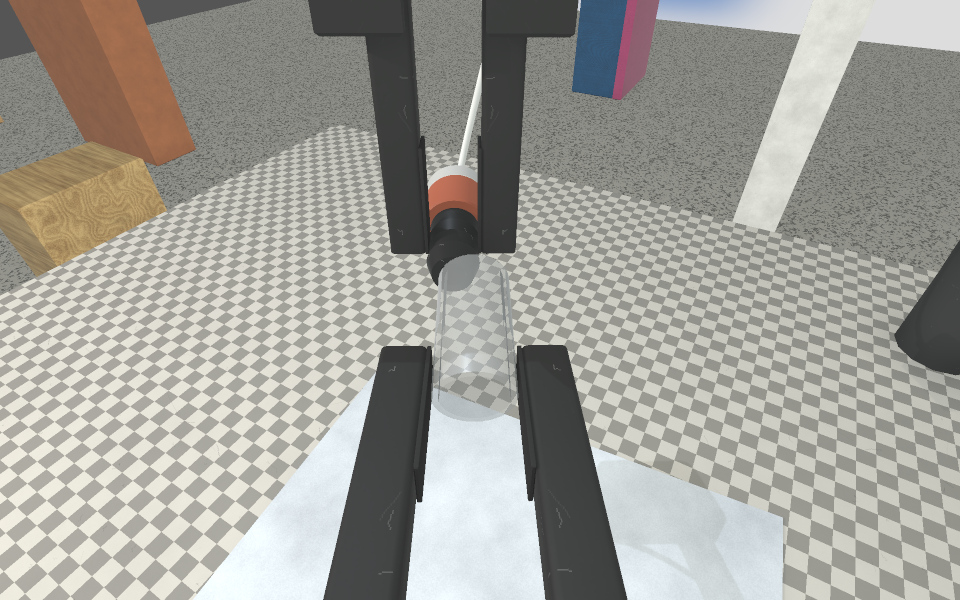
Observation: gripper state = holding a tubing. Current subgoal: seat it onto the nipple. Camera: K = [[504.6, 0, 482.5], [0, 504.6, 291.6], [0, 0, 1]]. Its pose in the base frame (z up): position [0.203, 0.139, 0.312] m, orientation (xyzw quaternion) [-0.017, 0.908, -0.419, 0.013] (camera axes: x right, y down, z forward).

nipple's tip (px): (452, 274)
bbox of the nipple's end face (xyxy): [431, 257, 473, 291]
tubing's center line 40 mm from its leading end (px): (474, 391)
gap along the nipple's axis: 7 mm
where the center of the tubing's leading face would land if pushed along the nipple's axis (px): (473, 266)
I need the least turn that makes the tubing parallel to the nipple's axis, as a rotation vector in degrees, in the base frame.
[6, 0, 0]
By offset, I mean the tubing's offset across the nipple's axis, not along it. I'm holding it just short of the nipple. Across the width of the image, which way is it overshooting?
To the right.
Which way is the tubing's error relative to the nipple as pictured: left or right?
Right
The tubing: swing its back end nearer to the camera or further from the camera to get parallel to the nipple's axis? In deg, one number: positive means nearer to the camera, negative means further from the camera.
5.8
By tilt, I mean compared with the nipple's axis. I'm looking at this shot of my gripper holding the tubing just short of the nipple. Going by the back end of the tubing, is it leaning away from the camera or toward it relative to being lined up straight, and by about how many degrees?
Away from the camera, 5.8°
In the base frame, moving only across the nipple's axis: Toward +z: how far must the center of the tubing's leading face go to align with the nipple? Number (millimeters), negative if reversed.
-3
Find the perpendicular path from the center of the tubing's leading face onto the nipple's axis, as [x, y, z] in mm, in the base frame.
[6.7, 0.5, -2.9]
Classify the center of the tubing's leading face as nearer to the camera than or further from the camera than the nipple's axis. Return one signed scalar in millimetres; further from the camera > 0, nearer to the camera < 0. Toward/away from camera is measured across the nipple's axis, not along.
-3
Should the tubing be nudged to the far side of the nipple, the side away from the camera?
Yes
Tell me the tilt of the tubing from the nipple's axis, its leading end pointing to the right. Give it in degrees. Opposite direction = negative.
-0.3
